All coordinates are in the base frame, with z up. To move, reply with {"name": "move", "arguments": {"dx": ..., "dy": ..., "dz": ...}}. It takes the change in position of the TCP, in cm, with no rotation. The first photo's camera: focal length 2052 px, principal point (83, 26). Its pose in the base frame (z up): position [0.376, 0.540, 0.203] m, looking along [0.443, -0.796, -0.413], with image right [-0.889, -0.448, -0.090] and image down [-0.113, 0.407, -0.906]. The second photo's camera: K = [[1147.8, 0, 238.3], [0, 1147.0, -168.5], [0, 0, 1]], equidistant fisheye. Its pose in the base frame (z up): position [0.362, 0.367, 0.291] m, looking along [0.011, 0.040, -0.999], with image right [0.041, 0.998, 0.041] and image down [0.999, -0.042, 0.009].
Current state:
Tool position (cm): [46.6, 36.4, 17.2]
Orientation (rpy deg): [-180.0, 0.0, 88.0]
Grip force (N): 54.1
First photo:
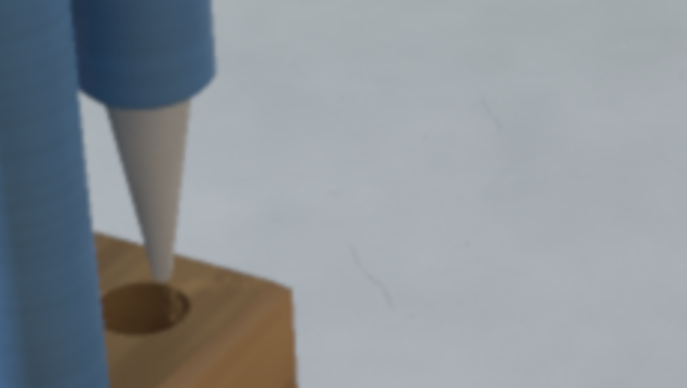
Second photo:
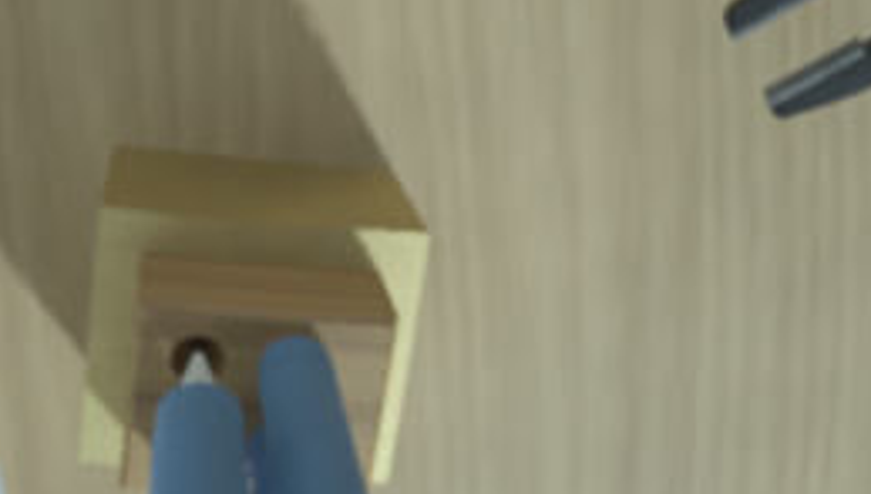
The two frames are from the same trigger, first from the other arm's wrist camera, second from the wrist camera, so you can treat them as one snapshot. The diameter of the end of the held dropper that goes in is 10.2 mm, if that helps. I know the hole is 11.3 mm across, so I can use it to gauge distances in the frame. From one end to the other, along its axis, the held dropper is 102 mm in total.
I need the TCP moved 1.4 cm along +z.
{"name": "move", "arguments": {"dx": 0.0, "dy": 0.0, "dz": 1.4}}
